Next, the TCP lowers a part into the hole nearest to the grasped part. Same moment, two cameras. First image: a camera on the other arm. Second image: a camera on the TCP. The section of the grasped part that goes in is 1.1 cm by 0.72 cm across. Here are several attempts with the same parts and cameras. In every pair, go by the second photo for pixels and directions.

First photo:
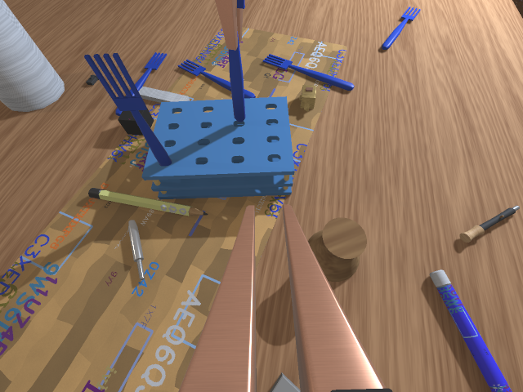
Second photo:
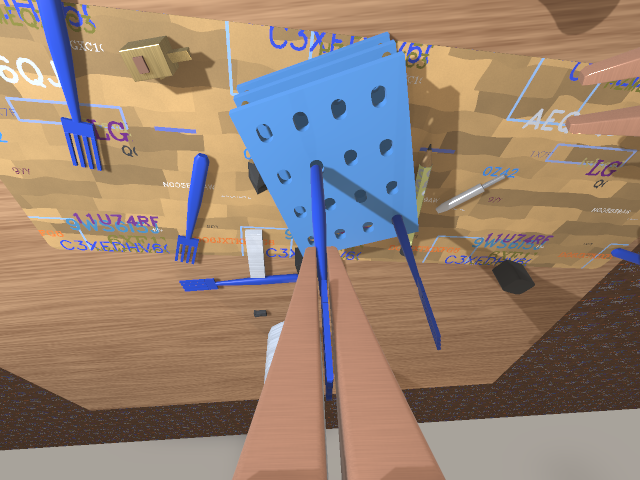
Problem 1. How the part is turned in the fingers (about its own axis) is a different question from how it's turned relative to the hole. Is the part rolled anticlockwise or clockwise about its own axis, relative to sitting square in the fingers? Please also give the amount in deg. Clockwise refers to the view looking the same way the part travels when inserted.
0 deg
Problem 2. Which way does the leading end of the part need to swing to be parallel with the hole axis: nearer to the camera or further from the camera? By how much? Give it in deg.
Nearer, 2 deg

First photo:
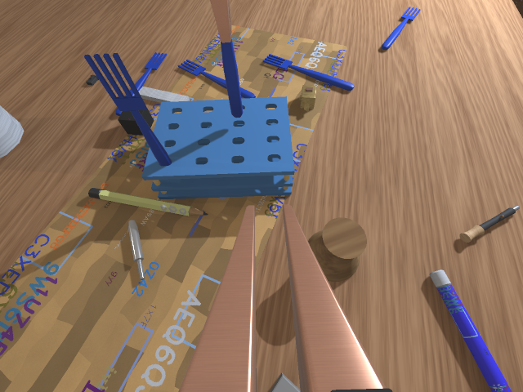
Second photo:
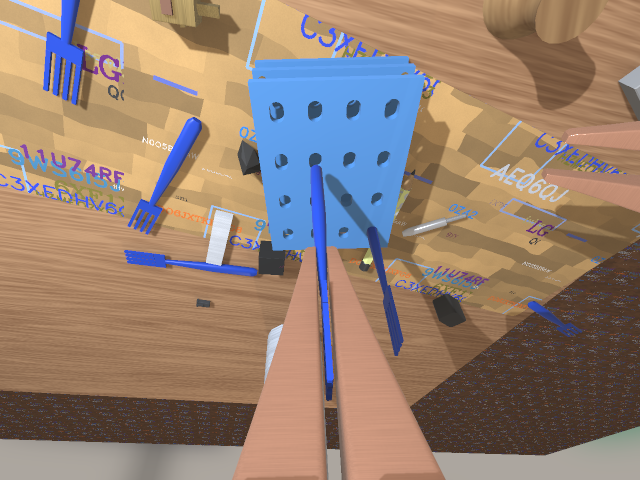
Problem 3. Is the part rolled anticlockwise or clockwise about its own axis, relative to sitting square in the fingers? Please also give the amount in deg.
0 deg
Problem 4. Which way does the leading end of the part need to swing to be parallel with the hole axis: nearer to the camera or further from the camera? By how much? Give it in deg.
0 deg

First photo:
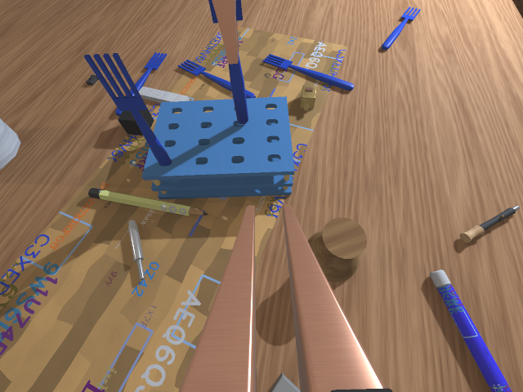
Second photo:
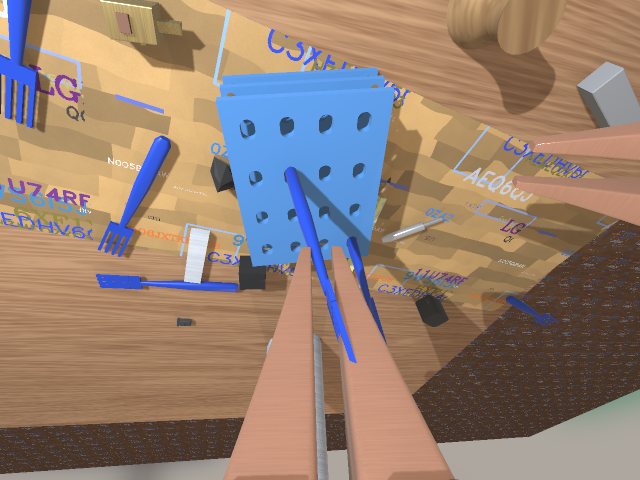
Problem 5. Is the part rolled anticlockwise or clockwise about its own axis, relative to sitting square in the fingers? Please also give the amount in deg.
Anticlockwise, 5 deg
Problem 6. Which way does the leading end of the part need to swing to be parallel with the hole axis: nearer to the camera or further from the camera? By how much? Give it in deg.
0 deg
